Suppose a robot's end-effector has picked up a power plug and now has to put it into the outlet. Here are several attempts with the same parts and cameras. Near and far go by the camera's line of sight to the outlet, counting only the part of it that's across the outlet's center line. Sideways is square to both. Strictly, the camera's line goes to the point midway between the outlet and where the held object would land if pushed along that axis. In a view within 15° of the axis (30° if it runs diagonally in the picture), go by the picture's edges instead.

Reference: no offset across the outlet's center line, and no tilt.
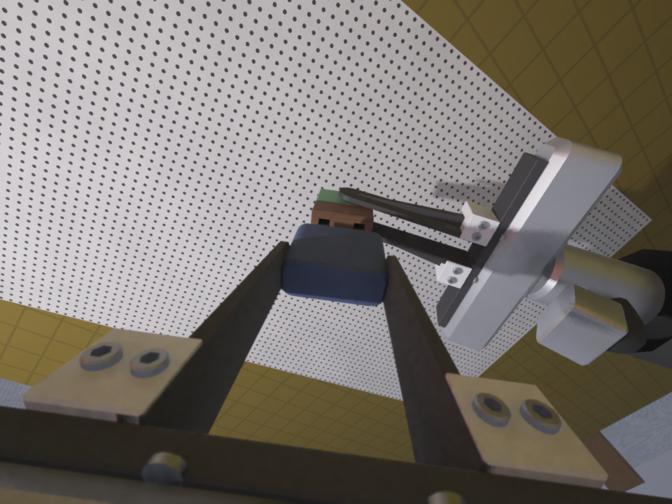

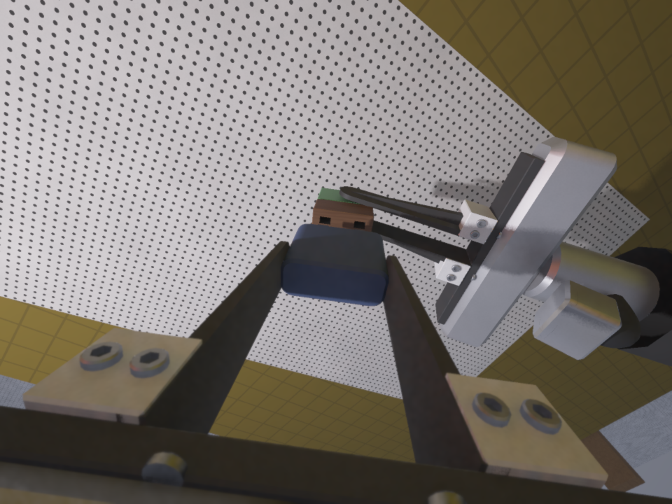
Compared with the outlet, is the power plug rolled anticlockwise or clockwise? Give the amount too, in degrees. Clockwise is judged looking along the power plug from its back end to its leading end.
0 degrees

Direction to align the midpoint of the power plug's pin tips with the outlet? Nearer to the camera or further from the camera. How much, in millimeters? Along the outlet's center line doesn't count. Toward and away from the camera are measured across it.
0.0 mm
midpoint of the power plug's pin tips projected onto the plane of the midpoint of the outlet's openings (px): (342, 222)

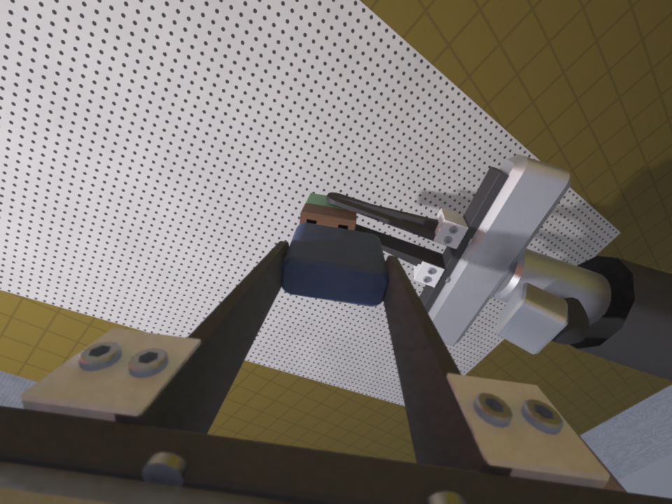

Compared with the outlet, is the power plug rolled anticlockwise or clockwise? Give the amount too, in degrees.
clockwise, 1 degree

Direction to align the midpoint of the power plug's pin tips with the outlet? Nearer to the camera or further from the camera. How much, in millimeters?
further, 8.4 mm
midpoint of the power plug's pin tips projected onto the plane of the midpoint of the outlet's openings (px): (339, 216)

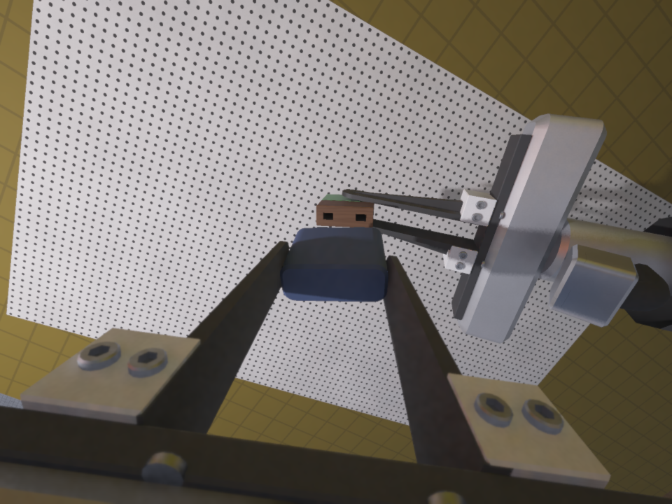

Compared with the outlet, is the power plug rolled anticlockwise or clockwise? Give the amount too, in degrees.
anticlockwise, 2 degrees

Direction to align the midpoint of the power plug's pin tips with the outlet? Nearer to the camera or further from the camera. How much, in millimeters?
nearer, 2.0 mm
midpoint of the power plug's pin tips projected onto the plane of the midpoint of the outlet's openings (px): (344, 220)

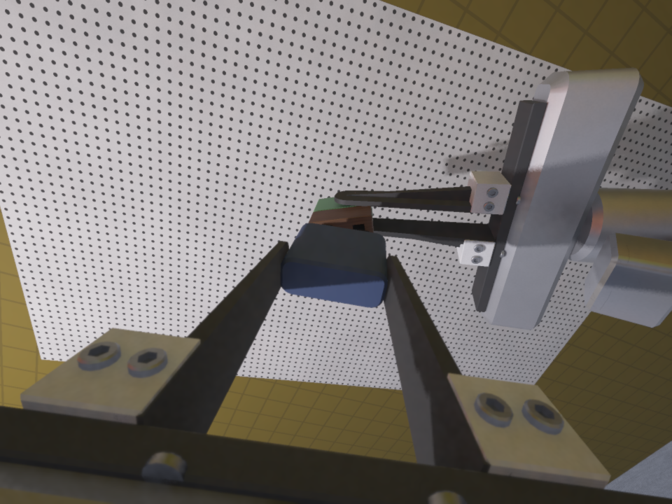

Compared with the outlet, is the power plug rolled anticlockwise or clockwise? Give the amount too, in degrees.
clockwise, 16 degrees

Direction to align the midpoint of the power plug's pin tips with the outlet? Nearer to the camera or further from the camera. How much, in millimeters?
further, 0.9 mm
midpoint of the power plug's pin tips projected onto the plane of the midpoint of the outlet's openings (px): (345, 229)

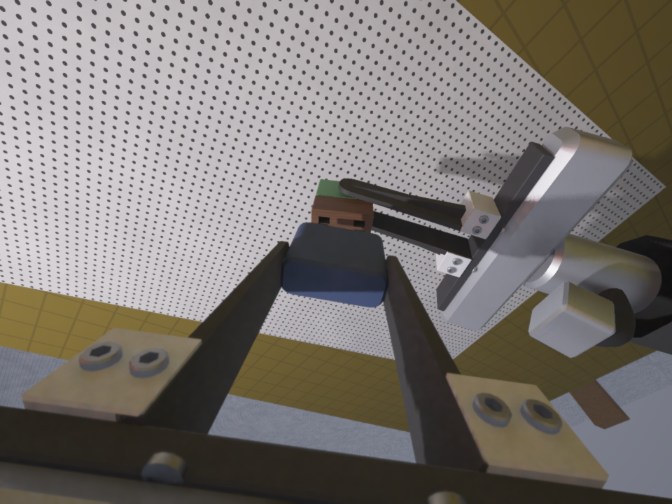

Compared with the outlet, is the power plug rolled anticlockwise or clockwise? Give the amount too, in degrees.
clockwise, 4 degrees

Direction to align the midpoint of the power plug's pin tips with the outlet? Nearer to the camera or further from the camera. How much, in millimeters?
further, 0.1 mm
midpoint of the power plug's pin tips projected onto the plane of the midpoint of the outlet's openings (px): (341, 221)

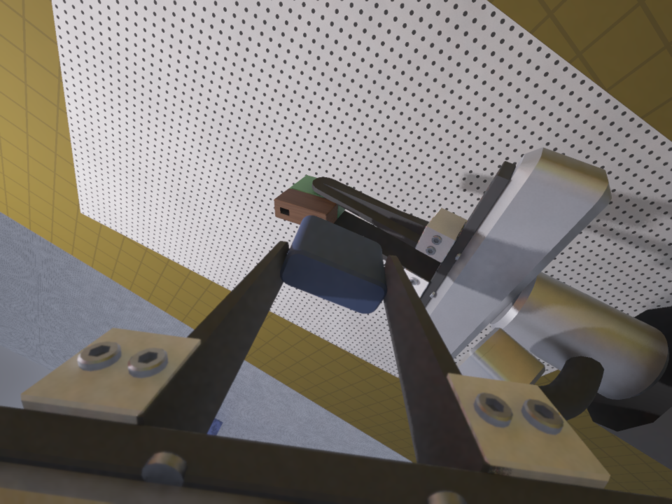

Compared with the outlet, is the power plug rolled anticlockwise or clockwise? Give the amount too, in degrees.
clockwise, 17 degrees

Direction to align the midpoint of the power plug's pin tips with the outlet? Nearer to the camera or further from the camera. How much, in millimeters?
further, 19.6 mm
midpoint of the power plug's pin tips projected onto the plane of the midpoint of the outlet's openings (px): (343, 225)

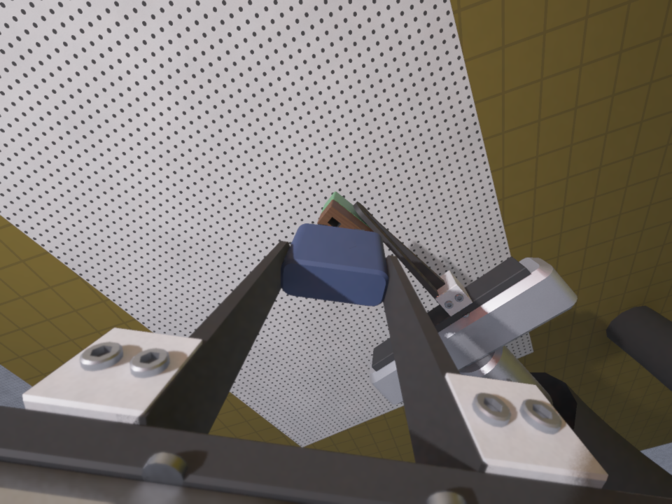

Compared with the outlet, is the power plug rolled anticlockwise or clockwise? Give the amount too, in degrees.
anticlockwise, 31 degrees

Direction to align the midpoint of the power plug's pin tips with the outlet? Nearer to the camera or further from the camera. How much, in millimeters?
further, 3.0 mm
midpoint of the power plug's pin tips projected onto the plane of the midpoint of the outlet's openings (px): (340, 228)
